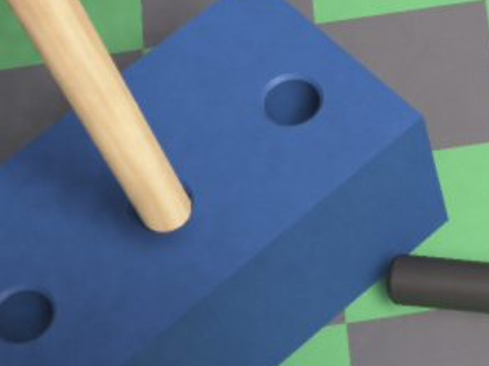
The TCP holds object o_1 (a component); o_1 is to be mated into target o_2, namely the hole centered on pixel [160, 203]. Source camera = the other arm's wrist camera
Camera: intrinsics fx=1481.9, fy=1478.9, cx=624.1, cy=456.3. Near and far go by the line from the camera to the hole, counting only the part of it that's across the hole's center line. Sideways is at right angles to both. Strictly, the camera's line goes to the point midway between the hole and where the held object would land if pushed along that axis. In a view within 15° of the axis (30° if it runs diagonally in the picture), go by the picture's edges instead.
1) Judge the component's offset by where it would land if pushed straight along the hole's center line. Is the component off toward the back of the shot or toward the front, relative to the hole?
Toward the front

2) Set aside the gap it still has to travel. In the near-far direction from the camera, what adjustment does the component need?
Move it farther from the camera.
